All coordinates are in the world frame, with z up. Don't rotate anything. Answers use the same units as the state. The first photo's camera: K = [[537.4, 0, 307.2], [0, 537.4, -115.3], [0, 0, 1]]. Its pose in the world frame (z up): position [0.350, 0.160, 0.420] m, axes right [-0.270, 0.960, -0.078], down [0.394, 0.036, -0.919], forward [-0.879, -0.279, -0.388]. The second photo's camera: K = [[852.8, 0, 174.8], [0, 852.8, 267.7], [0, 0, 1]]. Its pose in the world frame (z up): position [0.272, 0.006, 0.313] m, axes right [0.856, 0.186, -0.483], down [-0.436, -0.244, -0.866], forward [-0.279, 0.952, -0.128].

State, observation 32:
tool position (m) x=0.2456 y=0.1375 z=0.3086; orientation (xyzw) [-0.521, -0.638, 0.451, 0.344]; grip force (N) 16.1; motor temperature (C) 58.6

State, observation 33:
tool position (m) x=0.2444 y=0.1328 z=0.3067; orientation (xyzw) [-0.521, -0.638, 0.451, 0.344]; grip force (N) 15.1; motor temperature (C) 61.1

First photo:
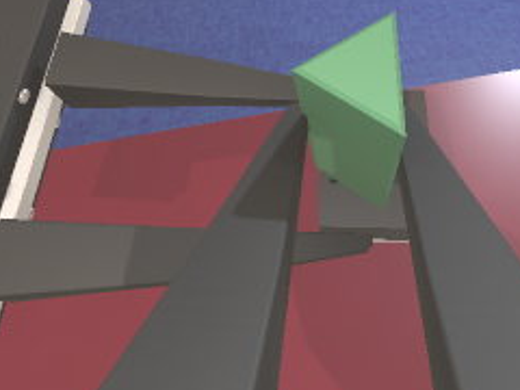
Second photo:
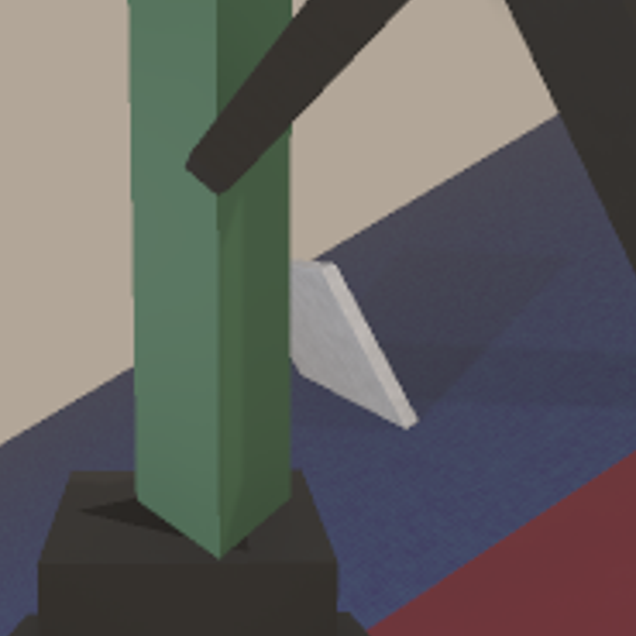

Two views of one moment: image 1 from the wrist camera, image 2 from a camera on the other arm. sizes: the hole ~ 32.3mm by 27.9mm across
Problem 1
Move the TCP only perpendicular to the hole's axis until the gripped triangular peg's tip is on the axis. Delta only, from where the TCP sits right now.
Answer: x=-0.0052 y=0.0045 z=0.0020

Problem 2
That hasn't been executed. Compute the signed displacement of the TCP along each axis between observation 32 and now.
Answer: x=-0.0012 y=-0.0047 z=-0.0019
